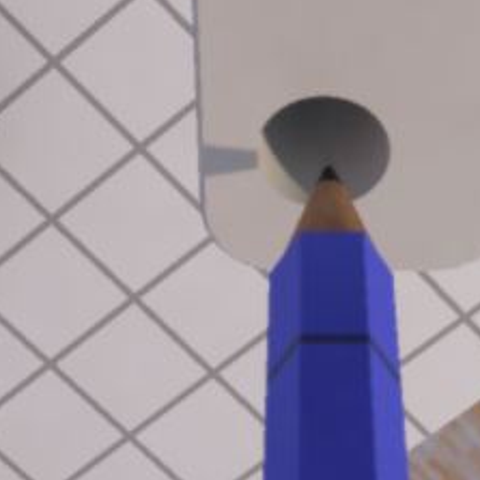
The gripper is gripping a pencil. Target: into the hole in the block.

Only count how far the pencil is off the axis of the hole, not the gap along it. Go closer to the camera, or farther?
Closer.
